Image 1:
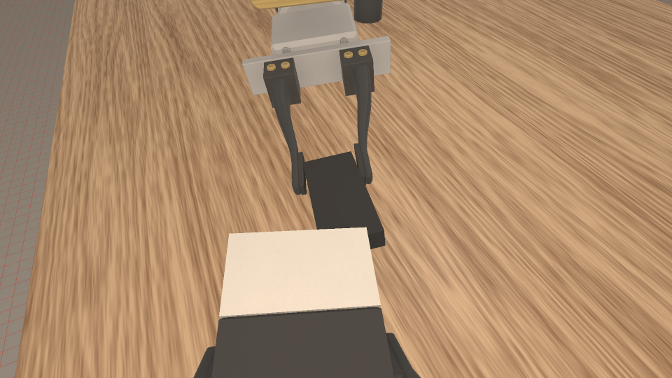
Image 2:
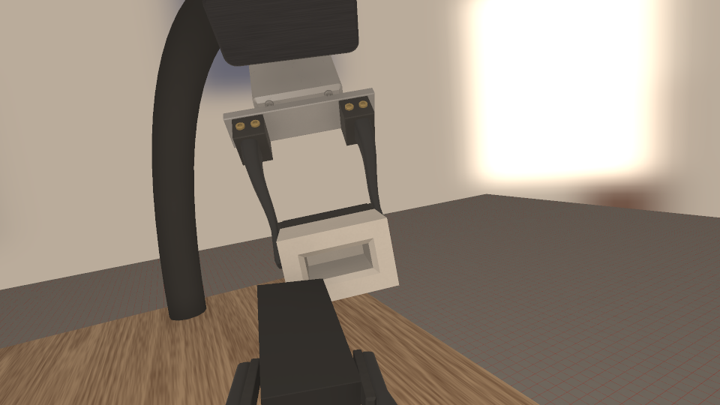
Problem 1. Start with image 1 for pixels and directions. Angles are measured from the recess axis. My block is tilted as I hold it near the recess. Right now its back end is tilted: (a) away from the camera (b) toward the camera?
a
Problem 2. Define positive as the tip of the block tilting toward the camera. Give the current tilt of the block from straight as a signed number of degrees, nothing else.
10
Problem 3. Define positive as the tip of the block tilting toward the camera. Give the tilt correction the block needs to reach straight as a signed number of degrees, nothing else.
-10
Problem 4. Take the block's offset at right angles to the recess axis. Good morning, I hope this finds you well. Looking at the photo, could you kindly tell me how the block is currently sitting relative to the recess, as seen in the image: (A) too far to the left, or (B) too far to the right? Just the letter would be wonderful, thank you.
B
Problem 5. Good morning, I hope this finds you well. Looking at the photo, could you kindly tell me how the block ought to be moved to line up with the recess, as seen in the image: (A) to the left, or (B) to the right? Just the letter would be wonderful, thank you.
A
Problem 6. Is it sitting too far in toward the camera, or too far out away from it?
Too far out away from it
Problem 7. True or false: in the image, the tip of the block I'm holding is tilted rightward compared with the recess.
True
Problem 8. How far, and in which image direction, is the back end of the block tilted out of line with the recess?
6° to the left
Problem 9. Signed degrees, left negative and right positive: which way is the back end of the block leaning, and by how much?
-6°
